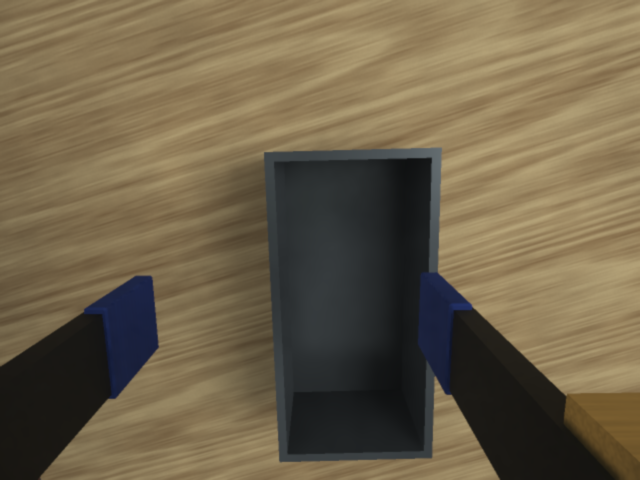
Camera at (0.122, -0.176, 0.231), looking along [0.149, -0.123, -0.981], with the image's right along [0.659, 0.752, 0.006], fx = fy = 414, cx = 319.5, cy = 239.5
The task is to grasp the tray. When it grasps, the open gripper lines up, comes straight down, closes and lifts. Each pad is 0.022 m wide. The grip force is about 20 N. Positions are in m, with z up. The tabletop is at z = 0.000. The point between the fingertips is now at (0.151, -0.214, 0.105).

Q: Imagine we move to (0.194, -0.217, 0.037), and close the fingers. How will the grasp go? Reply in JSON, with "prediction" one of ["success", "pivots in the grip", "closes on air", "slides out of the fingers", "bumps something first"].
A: {"prediction": "success"}
